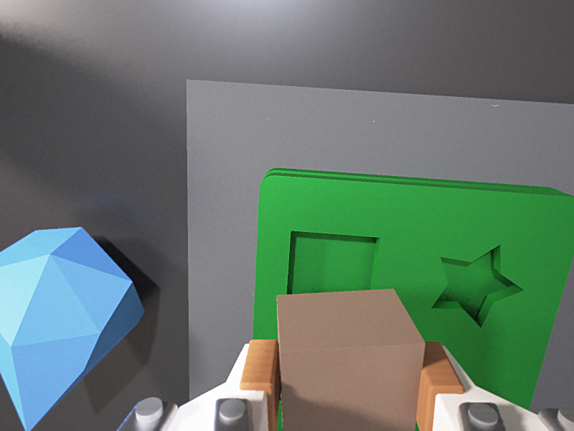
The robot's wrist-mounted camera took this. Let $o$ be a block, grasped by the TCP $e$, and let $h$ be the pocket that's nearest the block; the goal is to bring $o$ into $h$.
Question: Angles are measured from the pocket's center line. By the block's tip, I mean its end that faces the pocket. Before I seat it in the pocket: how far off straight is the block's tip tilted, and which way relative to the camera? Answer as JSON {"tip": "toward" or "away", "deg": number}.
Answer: {"tip": "toward", "deg": 5}

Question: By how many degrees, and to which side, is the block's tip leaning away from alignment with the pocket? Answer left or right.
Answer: 6 degrees, left

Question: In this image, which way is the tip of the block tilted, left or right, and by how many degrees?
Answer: Left, 6 degrees

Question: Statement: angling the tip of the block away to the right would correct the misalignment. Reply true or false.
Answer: true

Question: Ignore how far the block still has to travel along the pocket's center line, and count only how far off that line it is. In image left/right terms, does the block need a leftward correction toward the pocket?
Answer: No

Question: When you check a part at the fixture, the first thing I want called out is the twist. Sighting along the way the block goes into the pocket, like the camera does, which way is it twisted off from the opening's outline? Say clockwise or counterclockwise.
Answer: counterclockwise

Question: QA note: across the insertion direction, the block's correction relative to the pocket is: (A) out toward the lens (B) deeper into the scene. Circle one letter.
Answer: A
